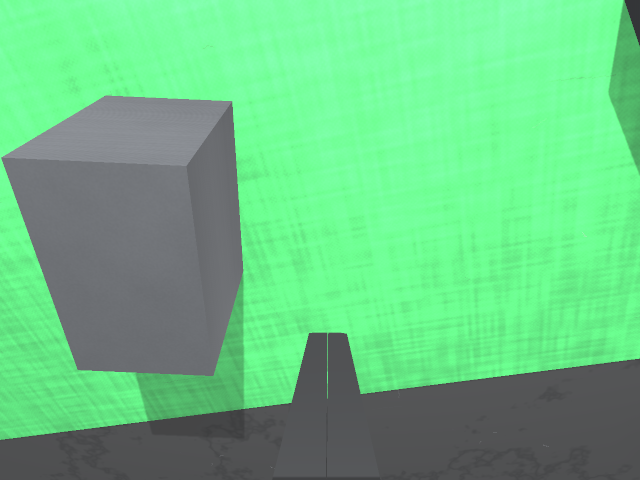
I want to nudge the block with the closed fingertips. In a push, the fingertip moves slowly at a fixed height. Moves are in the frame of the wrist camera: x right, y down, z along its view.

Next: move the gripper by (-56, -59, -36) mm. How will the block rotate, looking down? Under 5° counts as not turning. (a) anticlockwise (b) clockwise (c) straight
a

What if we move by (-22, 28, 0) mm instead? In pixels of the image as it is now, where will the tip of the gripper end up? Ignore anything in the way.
(261, 426)

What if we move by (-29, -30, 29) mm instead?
(253, 249)

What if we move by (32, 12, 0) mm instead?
(425, 378)
